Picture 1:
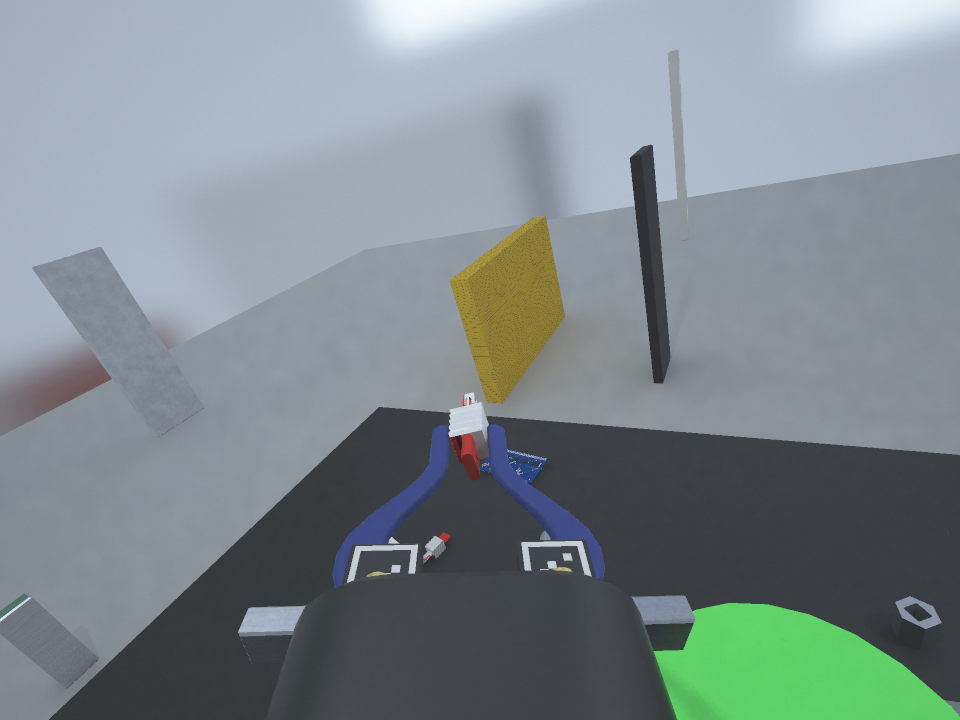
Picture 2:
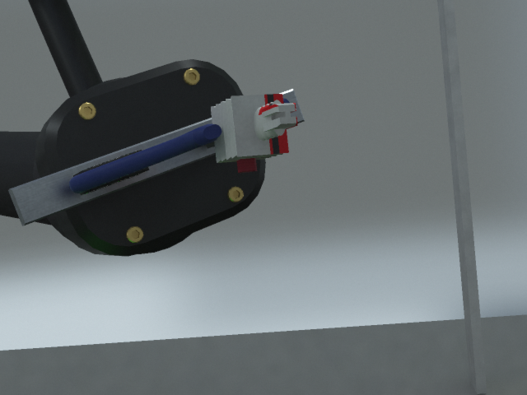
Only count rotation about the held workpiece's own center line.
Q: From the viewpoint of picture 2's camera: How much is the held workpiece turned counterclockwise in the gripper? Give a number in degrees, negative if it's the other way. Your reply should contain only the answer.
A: -15

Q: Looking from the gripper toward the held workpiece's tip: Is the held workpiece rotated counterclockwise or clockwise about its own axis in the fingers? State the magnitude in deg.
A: Counterclockwise, 15 deg

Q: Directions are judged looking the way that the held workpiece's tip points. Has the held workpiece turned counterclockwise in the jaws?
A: Yes

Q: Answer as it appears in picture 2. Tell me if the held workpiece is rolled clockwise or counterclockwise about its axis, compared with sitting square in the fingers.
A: Clockwise
